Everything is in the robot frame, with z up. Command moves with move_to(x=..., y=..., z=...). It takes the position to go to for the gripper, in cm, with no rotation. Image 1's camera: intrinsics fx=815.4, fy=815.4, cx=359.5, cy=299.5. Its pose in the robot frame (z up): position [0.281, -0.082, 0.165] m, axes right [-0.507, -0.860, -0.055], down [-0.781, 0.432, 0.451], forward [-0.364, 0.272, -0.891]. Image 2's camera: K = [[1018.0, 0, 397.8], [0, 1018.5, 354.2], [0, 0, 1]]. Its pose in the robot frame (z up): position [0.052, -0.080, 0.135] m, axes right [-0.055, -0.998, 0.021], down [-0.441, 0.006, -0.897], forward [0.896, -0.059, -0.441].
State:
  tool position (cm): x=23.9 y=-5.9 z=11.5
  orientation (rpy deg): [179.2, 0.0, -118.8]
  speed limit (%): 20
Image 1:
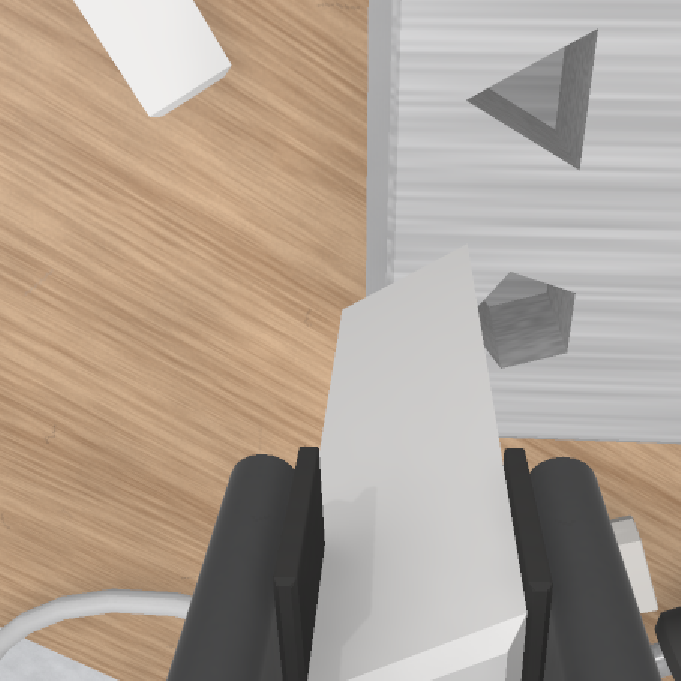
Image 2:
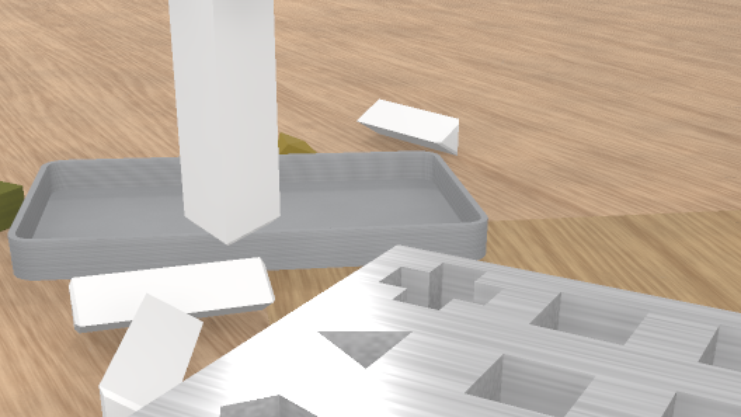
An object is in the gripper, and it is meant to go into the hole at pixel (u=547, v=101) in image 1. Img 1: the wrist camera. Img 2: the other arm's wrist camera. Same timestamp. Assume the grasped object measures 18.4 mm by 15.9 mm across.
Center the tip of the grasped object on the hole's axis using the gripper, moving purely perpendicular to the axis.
move_to(x=24.7, y=-8.5, z=11.5)

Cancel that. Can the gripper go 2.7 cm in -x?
move_to(x=21.2, y=-5.9, z=11.5)
